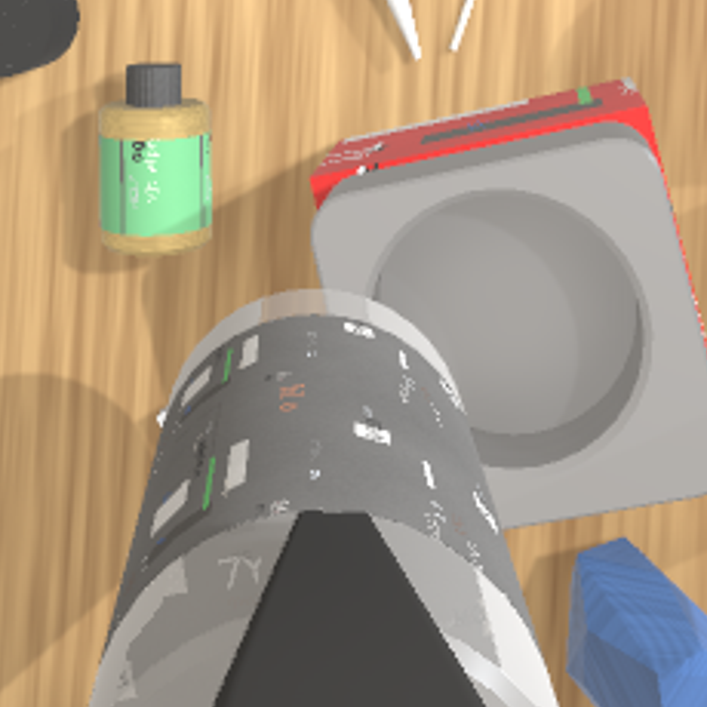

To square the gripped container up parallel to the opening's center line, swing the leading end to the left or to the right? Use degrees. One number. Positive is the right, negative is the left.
9
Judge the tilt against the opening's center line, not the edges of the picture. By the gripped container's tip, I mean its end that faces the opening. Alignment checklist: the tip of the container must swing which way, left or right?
right
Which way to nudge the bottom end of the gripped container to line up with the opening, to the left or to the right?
right
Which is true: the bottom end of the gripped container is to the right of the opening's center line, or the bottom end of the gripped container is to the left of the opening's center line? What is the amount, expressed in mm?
left, 37 mm
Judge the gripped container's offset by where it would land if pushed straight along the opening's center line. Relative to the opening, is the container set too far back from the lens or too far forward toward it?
Too far back from the lens, 19 mm.
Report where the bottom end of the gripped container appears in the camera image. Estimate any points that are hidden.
(314, 436)
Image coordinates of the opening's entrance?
(504, 333)
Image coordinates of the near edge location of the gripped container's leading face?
(346, 299)
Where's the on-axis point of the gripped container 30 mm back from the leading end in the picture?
(316, 494)
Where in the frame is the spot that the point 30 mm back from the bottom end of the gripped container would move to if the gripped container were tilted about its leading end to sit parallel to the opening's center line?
(291, 492)
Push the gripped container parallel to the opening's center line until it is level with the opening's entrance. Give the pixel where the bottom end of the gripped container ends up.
(343, 364)
